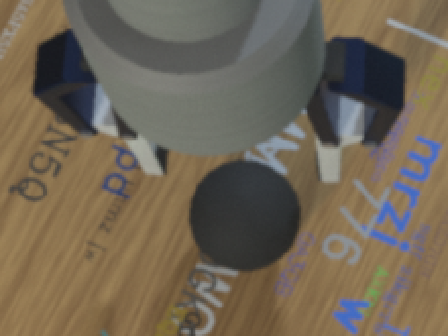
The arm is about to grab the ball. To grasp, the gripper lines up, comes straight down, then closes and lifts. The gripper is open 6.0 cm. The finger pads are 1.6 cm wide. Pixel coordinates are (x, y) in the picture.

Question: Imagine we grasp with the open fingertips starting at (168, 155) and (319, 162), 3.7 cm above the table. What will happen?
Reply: It slips out as the fingers close.
